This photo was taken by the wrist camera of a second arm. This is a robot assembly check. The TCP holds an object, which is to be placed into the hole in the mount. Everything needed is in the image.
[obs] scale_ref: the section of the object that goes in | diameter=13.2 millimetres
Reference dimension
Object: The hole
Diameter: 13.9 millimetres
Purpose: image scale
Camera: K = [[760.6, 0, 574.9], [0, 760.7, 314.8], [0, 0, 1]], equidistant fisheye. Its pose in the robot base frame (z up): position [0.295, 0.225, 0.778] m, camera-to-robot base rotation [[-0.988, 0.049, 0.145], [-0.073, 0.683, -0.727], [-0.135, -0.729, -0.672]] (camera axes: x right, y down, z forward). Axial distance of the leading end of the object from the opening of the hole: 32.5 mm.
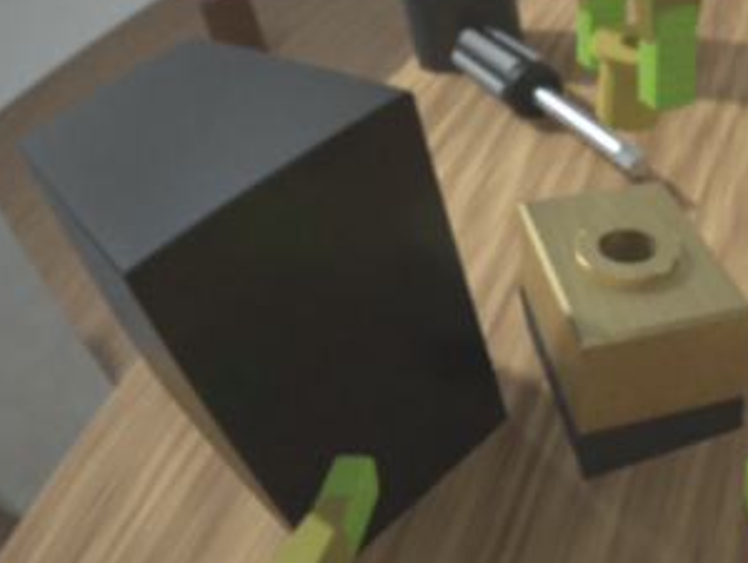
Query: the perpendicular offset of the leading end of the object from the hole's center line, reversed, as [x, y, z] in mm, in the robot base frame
[-0.7, 0.4, -0.1]

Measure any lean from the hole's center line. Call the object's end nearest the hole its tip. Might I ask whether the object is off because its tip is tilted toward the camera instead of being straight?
No

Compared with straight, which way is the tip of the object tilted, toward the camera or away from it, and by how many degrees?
Away from the camera, 6°

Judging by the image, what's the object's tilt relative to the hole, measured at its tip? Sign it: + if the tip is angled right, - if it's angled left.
-4°

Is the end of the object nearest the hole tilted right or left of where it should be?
left

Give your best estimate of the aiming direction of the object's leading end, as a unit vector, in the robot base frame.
[0.19, -0.05, -0.98]

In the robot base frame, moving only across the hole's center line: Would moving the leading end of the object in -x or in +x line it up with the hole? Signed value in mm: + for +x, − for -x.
-0.7

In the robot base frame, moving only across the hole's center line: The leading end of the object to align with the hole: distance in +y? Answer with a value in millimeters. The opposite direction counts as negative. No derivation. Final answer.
+0.4
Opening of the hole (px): (627, 245)
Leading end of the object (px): (629, 115)
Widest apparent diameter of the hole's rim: 61 px
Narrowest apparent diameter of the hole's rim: 35 px
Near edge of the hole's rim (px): (626, 263)
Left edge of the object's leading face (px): (597, 112)
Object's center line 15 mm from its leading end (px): (636, 50)
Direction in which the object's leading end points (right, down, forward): [-0.05, 0.69, 0.72]
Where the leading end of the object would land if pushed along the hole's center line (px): (624, 244)
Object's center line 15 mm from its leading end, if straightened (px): (631, 46)
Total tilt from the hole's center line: 7°
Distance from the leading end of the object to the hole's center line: 0.8 mm
